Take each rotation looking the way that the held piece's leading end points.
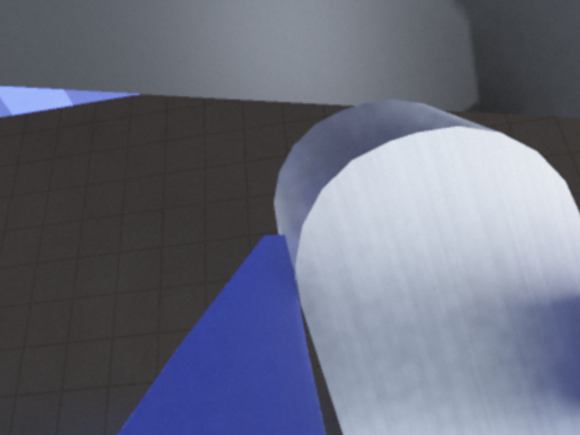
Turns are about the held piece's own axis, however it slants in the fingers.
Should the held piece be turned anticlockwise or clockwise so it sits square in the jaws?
Clockwise
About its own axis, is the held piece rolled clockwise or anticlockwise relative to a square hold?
Anticlockwise
